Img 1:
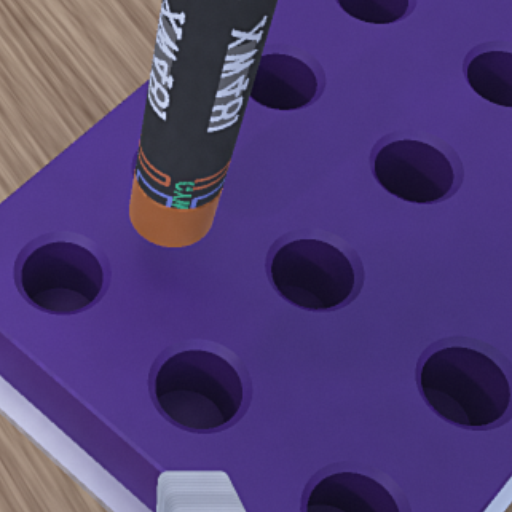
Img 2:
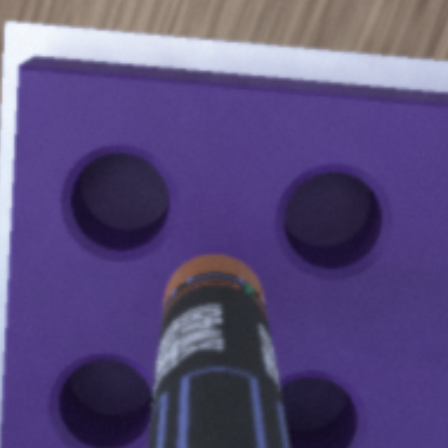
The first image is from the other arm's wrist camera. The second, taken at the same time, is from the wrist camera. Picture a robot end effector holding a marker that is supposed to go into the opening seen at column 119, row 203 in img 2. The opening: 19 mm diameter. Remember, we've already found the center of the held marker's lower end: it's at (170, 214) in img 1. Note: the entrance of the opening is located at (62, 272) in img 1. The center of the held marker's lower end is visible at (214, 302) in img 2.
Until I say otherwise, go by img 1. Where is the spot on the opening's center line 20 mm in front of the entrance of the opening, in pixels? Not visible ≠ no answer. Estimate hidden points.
(65, 223)
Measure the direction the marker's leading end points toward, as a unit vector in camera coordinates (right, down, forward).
[0.00, 0.47, 0.88]
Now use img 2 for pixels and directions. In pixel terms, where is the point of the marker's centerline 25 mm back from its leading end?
(215, 338)
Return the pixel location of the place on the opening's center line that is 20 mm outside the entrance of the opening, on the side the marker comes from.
(112, 223)
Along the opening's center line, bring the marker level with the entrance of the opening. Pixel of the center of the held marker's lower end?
(214, 281)
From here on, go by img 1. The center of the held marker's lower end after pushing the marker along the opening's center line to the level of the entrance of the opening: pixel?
(161, 256)
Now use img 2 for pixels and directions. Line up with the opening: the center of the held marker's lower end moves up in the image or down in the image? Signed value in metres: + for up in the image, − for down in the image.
0.0151
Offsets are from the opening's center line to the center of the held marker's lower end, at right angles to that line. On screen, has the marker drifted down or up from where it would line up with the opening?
Down
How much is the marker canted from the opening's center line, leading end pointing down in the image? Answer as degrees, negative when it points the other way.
0
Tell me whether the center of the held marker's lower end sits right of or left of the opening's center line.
Right
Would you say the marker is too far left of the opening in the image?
No
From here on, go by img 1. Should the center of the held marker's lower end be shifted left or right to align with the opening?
Left
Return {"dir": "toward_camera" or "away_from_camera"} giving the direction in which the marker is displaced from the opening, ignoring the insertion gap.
{"dir": "away_from_camera"}
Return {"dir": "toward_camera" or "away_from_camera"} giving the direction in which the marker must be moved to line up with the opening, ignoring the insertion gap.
{"dir": "toward_camera"}
